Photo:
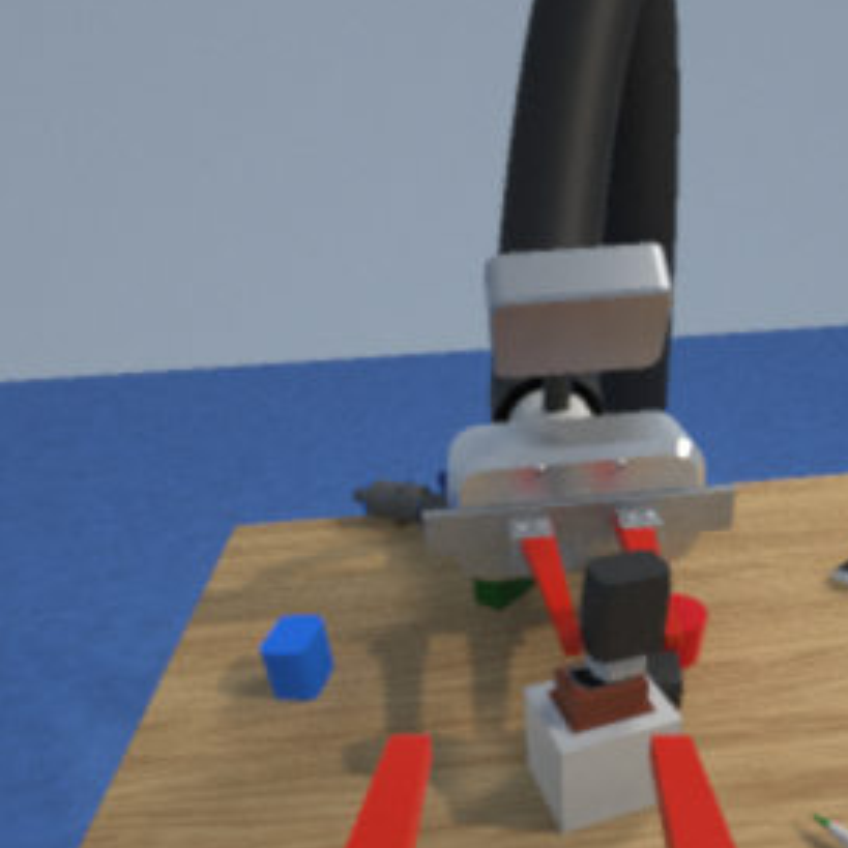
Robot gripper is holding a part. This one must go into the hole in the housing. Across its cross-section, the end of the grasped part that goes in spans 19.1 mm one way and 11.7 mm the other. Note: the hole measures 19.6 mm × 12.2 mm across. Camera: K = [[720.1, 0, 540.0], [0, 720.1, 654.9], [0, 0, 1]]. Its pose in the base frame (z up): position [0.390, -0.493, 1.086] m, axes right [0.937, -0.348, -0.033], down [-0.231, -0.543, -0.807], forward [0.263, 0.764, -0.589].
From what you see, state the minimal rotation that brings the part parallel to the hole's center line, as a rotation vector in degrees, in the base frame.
[-2, -2, 0]

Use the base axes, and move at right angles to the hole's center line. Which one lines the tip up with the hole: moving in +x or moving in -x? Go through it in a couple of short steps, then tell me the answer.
Move right ≈ -5.8 mm, along [0.90, -0.44, 0.00]
Move away from the camera ≈ -2.7 mm, along [0.44, 0.90, 0.00]
x: -5.8 × 0.9 + -2.7 × 0.44 = -6.4 mm
Final answer: -x

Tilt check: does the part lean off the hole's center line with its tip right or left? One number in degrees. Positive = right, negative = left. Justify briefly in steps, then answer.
Tip at (618, 668)
30 mm back along its center line: (625, 593)
If it were straight, that would be at (621, 591)
The difference has a component of 4.3 px right
At about 3.21 px/mm, that's 4.3 / 3.21 = 1.3 mm
Its top leans asin(1.3 / 30) = 2° that way, so its tip points left
Final answer: -2

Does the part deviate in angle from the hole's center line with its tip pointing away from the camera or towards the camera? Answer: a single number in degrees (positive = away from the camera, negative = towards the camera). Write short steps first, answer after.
If it were straight, the part would be seen about 53° from end-on
It's seen about 52° from end-on
Its top leans 53 - 52 = 1° towards the camera, so its tip points away from the camera
Final answer: 1

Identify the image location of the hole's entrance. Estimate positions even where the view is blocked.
(601, 673)

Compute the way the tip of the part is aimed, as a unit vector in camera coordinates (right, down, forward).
[-0.01, 0.79, 0.61]

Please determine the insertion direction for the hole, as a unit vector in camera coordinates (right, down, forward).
[0.03, 0.81, 0.59]

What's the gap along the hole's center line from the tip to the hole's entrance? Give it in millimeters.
0.6 mm

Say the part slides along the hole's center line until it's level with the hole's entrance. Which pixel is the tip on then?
(618, 669)
